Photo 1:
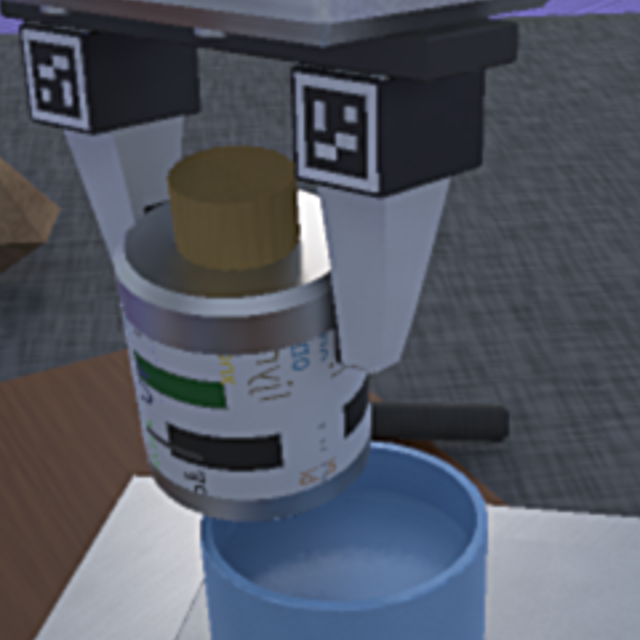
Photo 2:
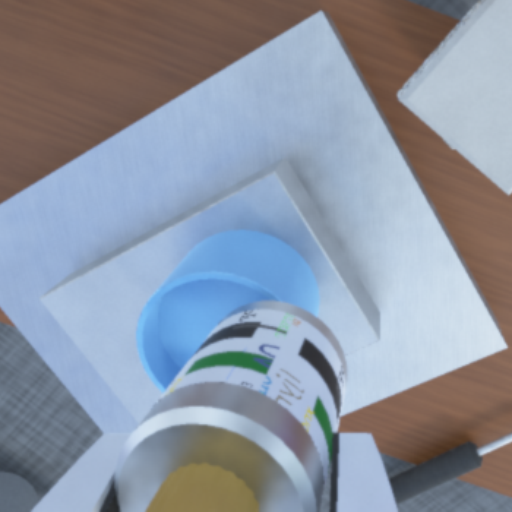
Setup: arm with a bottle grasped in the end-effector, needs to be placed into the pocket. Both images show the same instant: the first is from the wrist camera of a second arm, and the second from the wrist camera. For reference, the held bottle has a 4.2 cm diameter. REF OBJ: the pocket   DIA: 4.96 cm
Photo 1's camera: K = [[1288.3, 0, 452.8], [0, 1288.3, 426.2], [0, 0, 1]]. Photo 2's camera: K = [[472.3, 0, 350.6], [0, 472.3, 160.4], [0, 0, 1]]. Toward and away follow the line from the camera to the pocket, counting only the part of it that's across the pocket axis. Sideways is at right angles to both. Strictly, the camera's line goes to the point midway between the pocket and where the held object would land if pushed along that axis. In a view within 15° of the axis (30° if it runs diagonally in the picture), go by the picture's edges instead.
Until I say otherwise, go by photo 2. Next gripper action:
Tilt the bottle's tail end 5.5° to the right and 3.5° further from the camera, pivoting on its leading end. Move the bottle 17 mm to the left and 9 mm further from the camera. Then slide it straight in.
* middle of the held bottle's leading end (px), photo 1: (261,454)
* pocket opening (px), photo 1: (345,516)
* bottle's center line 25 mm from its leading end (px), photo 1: (250,347)
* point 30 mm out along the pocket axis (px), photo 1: (339,377)
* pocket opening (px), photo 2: (220,350)
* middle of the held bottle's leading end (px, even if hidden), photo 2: (277,364)
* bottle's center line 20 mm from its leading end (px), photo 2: (255,412)
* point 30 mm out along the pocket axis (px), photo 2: (180,429)
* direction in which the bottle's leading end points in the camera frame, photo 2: [0.13, -0.18, 0.98]
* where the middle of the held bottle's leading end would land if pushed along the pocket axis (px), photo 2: (282,348)
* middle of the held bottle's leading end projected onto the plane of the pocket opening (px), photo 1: (263,484)
